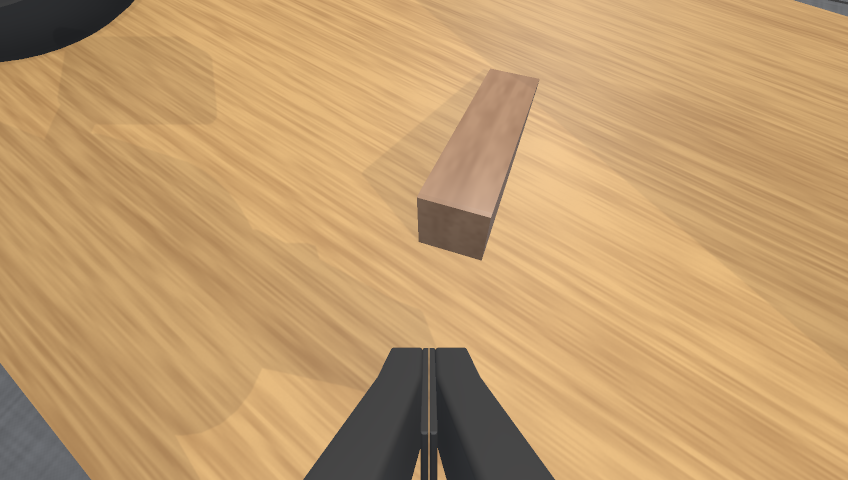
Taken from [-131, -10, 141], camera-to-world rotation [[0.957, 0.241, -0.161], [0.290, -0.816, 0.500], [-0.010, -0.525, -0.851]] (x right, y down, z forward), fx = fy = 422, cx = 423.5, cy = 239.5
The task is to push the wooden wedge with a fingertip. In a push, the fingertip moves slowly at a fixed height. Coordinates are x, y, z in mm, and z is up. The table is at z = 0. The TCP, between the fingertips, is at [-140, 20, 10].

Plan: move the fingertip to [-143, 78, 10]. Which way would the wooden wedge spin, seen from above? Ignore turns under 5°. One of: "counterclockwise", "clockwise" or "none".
none

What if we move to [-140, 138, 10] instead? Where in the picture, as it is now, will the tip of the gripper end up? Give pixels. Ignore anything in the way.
[504, 118]

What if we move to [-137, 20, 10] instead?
[438, 381]

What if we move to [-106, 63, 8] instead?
[560, 288]
